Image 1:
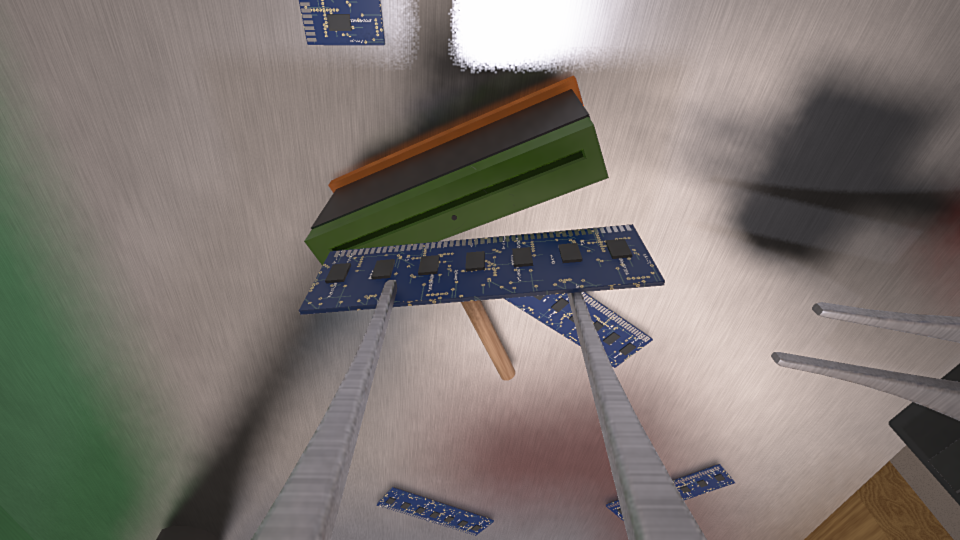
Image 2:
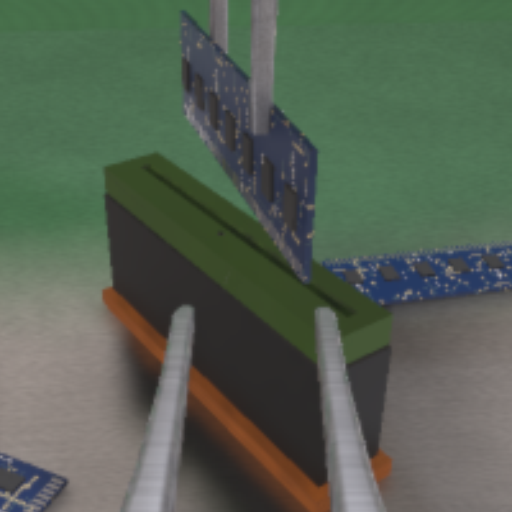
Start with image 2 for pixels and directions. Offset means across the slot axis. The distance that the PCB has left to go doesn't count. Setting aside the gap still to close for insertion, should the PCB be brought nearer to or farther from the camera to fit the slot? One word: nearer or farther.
farther

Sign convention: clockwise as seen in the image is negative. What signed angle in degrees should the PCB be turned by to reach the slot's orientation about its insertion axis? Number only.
17

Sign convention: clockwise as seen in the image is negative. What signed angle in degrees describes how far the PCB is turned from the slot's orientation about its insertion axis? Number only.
-17

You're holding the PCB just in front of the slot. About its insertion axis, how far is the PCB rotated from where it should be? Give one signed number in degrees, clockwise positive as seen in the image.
+17°

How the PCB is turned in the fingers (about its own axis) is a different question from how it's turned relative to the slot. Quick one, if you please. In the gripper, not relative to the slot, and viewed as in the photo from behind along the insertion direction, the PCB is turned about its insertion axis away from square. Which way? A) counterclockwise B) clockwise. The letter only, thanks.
A

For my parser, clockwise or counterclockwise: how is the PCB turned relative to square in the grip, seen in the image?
counterclockwise

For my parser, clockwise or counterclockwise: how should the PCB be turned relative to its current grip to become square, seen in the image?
clockwise
